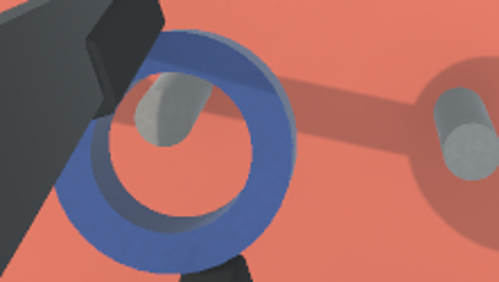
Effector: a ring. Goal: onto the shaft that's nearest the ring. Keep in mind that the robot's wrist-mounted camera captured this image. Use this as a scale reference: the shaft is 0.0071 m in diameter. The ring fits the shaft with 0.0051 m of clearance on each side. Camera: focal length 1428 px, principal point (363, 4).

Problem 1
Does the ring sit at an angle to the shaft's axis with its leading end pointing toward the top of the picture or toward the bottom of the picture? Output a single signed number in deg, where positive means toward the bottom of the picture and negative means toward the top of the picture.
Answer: 7.3
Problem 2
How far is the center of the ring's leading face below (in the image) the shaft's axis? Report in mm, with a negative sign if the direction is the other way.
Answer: 1.4
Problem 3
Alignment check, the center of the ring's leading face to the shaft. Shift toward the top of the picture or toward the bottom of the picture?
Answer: up
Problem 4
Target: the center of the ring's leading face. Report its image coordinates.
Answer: (184, 142)
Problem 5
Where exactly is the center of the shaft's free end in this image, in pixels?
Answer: (164, 118)
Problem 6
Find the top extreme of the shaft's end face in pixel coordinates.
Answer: (163, 89)
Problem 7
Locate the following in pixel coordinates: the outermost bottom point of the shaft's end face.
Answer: (164, 146)
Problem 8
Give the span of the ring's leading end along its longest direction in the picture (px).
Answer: 226 px
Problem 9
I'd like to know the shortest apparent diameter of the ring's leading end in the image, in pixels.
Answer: 224 px
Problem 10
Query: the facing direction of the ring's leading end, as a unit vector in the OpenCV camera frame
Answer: [0.00, 0.00, 1.00]
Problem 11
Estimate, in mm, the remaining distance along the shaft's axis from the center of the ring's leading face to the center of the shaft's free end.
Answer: Hard to tell when looking along the axis: about 2 to 20 mm. A look from the side would settle it.
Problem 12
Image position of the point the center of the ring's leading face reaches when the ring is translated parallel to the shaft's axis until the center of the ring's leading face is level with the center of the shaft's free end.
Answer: (190, 129)
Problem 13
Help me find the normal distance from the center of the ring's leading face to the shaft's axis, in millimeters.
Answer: 3.5 mm
